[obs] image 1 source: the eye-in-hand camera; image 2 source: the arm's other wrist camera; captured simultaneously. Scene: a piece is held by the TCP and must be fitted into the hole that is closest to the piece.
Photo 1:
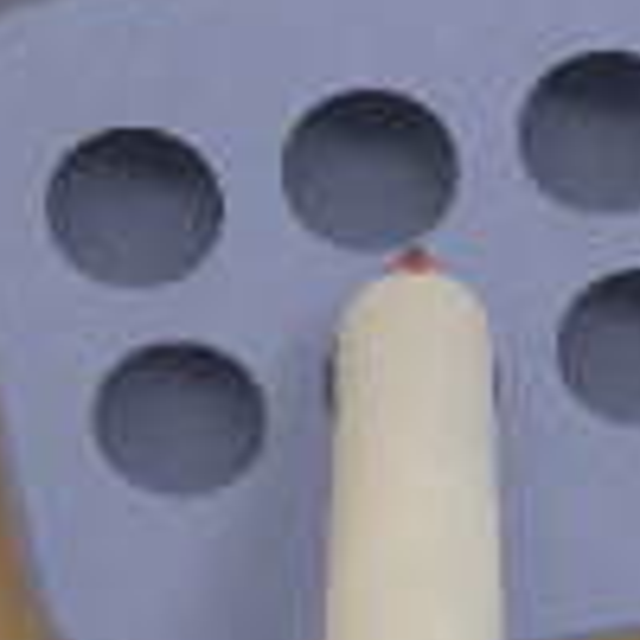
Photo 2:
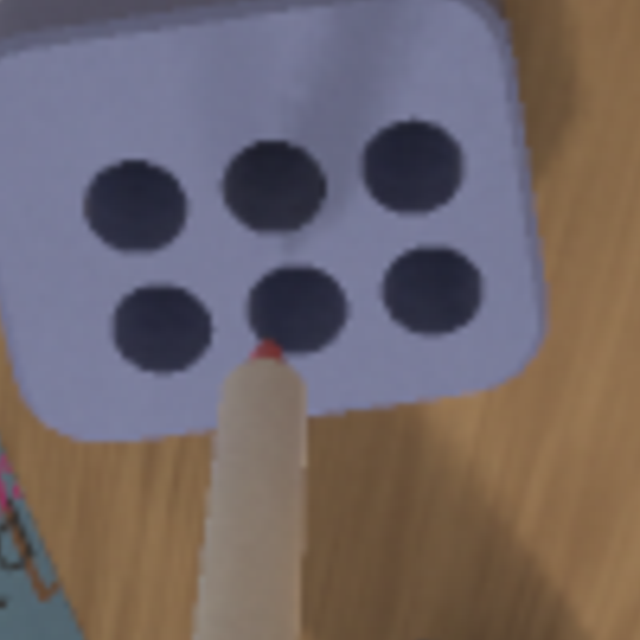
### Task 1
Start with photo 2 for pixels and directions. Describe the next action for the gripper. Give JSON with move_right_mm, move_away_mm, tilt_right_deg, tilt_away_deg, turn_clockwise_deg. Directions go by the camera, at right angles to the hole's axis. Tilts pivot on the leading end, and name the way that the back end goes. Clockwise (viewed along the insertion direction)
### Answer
{"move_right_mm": 2.6, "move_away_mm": 1.2, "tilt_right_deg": 0, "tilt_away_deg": 0, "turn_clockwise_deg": 0}

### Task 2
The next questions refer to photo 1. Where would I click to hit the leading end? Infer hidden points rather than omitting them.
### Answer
(414,252)

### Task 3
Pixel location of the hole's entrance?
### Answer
(369,171)

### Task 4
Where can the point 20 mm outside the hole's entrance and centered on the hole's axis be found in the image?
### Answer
(365,327)

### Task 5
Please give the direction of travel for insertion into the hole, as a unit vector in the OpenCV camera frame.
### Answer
[0.00, -0.33, 0.94]

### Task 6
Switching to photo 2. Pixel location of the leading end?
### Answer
(268,337)

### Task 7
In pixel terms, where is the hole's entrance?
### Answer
(297,310)

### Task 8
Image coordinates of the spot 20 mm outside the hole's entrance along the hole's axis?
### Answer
(291,418)

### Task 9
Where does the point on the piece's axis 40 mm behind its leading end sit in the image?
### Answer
(249,594)

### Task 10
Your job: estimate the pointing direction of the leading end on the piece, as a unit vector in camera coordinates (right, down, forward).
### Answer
[-0.01, -0.36, 0.93]

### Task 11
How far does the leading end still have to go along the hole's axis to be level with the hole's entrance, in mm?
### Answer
7.9 mm

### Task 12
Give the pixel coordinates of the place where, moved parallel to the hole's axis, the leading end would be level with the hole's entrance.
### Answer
(271,297)

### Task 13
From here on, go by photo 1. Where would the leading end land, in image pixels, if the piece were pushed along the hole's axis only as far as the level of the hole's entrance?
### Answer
(414,193)

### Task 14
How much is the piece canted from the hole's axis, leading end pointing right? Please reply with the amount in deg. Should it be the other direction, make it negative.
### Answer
0
